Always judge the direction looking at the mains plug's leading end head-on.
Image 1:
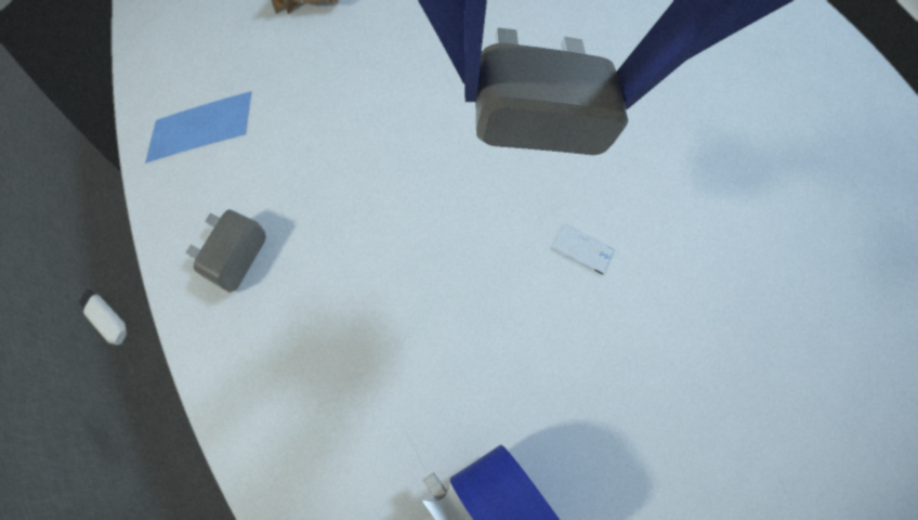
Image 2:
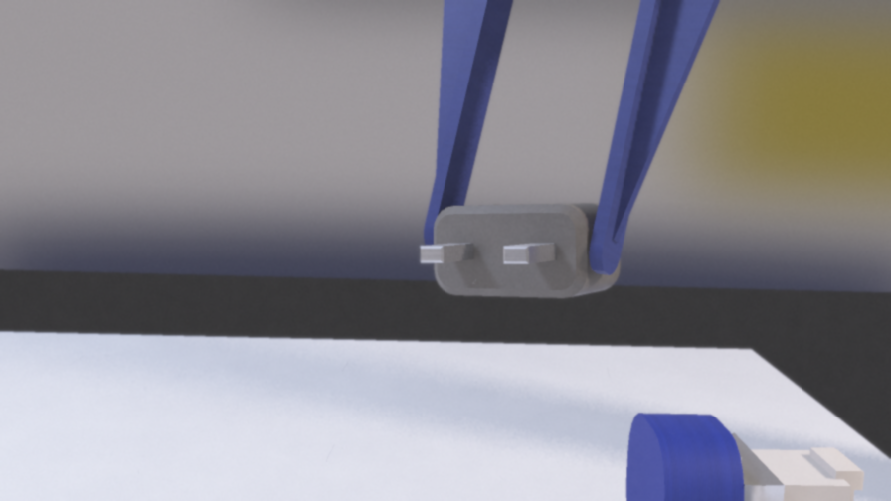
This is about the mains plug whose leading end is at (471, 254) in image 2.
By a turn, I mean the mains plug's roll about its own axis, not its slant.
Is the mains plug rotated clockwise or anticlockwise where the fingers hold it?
Anticlockwise

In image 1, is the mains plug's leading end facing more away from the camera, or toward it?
Away

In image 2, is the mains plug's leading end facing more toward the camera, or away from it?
Toward
